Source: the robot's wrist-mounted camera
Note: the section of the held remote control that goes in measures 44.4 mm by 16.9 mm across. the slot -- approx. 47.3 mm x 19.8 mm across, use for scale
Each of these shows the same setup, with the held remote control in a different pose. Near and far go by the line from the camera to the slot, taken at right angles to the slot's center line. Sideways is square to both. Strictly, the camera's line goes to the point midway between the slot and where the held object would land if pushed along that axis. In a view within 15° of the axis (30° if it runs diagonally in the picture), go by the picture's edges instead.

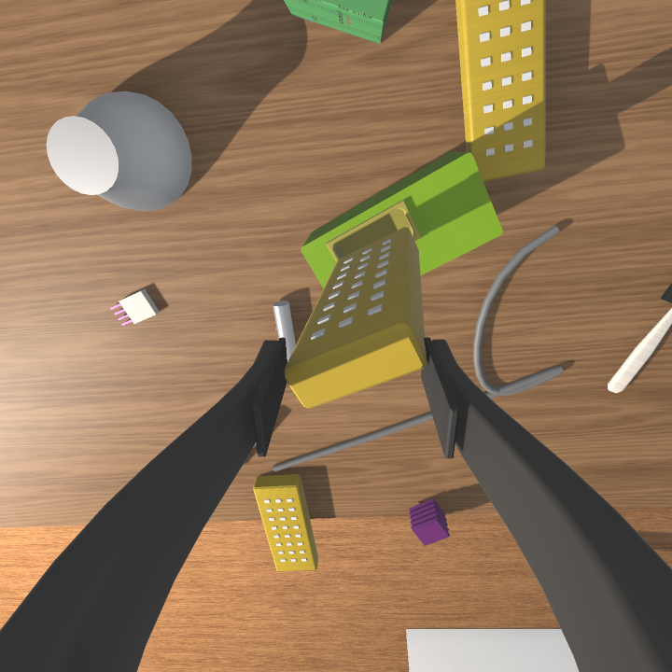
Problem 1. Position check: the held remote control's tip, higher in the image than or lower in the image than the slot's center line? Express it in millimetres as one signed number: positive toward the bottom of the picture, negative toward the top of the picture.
3.6

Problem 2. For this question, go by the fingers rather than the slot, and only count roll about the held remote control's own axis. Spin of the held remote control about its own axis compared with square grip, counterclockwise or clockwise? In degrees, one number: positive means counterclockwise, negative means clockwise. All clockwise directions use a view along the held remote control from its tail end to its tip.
27

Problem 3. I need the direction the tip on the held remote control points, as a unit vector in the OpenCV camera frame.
[0.15, -0.47, 0.87]

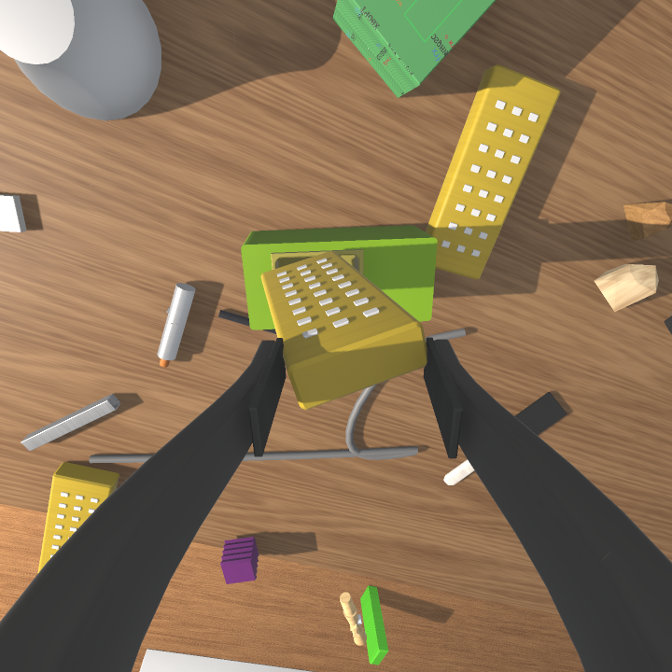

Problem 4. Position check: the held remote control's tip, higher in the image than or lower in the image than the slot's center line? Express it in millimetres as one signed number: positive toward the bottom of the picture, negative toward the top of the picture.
-0.2

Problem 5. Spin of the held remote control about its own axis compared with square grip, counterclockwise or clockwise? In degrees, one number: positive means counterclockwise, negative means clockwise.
14

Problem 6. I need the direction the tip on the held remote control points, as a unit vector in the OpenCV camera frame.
[-0.23, -0.38, 0.90]

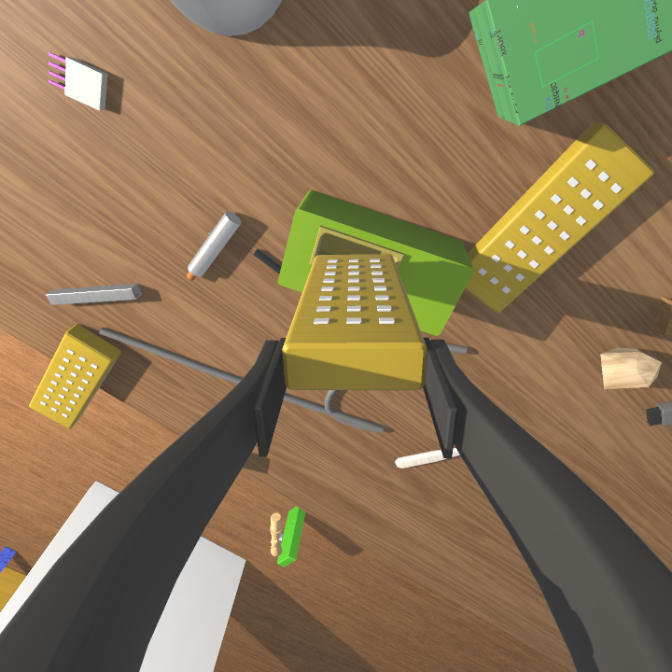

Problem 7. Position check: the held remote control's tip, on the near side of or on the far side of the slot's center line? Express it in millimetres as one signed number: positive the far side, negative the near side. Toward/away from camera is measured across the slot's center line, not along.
-1.3

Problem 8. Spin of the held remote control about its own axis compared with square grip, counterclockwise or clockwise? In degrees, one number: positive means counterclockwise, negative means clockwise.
0

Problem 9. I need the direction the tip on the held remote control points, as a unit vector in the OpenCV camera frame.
[0.04, -0.41, 0.91]

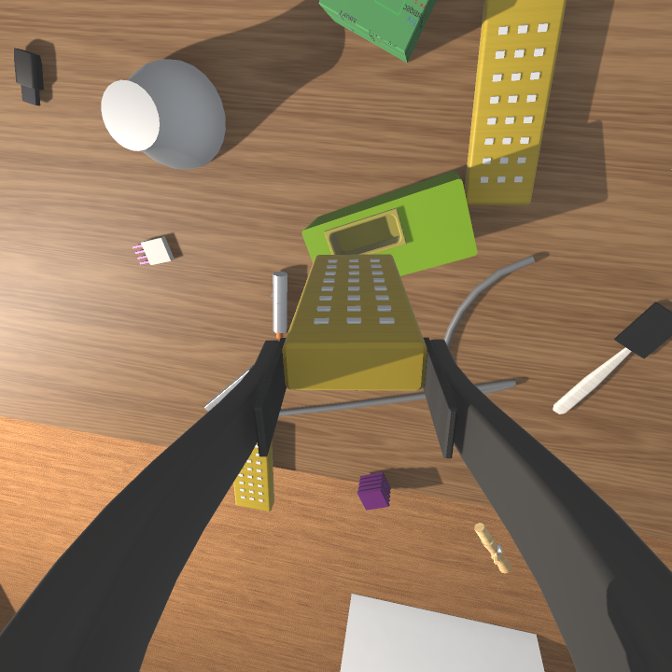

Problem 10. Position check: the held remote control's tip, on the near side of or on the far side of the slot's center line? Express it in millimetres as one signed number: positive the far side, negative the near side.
2.3

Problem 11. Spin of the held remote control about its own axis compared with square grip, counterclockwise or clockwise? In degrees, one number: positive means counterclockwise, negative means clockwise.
0

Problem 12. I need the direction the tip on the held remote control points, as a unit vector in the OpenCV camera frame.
[0.04, -0.41, 0.91]

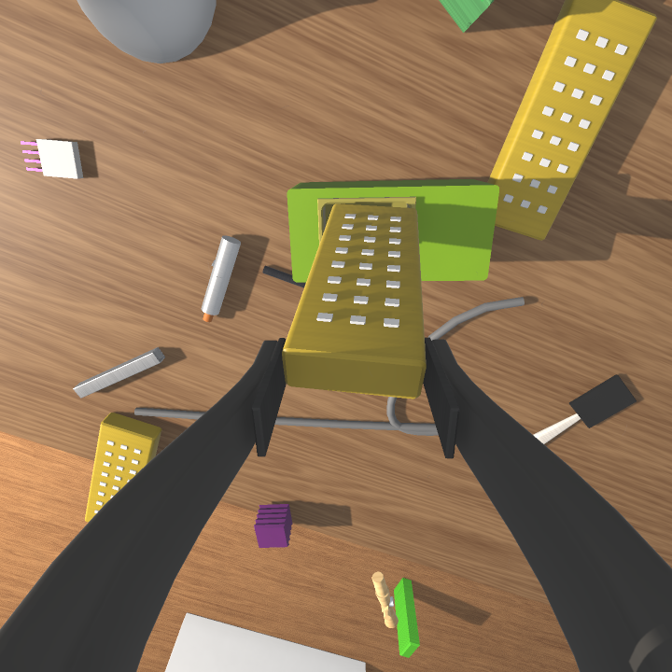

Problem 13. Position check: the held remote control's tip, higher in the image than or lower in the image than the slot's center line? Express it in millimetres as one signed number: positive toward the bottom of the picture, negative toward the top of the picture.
-1.7

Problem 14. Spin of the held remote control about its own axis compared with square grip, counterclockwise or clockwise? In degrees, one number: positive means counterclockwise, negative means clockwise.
-2

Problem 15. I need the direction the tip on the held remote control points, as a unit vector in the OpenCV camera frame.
[0.13, -0.63, 0.77]

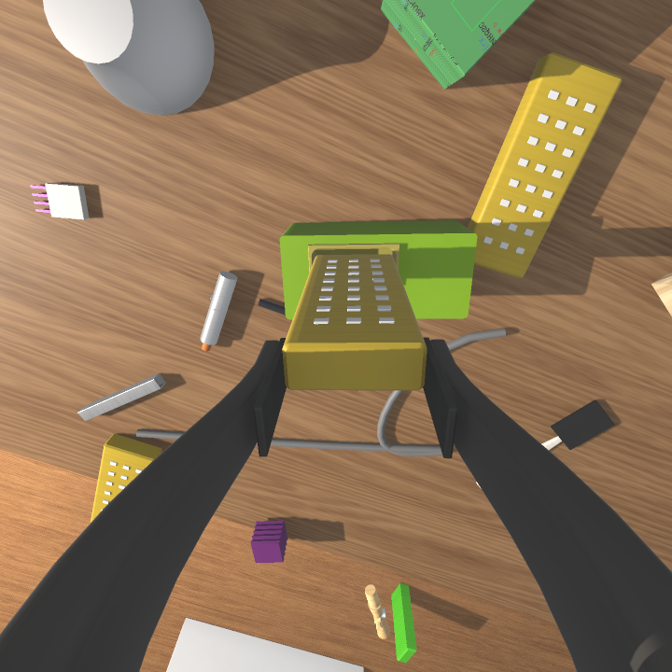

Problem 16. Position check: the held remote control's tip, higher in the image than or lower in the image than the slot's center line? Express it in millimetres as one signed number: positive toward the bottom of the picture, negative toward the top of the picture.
0.0

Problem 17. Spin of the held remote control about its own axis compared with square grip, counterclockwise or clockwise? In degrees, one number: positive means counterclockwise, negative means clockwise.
0

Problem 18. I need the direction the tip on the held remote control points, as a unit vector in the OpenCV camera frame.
[0.04, -0.41, 0.91]

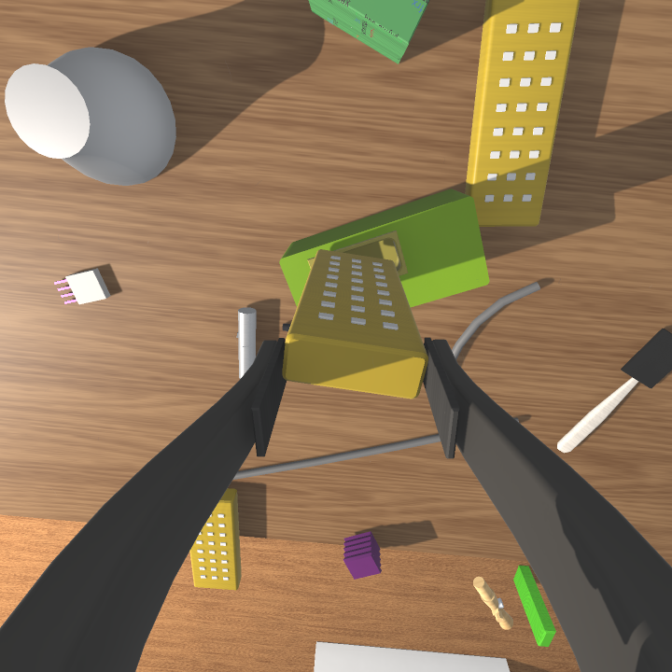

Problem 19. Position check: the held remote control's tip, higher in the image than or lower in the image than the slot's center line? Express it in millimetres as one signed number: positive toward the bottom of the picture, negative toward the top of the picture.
0.9

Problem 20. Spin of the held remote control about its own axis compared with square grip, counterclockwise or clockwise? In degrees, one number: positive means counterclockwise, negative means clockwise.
-10

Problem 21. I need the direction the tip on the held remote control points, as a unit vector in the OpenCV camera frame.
[0.04, -0.41, 0.91]

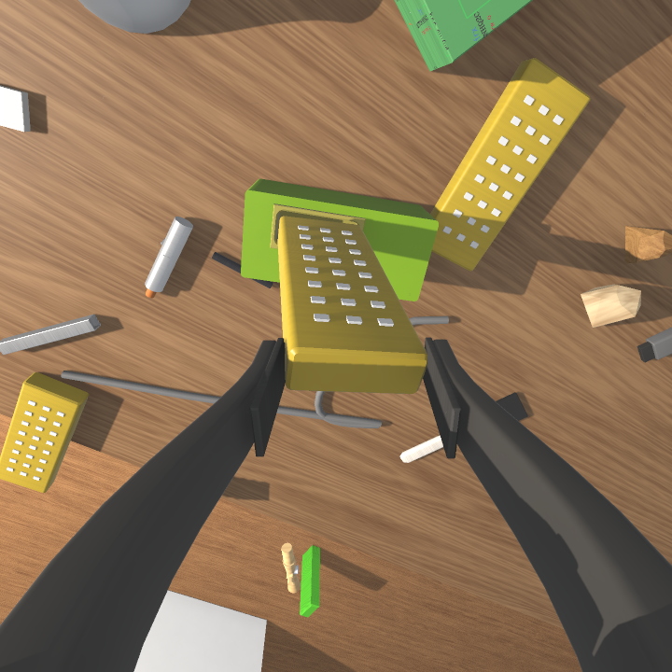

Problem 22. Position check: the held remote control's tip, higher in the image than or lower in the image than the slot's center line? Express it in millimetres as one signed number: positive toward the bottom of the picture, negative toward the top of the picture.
-3.4

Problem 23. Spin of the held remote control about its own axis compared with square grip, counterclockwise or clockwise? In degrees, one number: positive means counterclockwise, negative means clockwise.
-11

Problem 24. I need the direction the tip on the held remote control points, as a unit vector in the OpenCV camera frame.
[-0.14, -0.57, 0.81]
